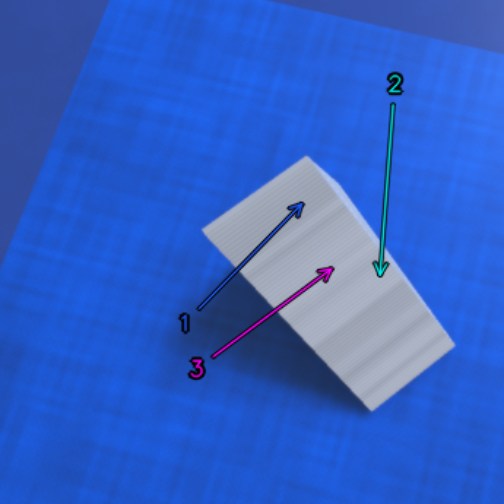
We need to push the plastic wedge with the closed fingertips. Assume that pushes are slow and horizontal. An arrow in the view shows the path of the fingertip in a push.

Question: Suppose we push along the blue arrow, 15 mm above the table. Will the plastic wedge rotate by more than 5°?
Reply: Yes
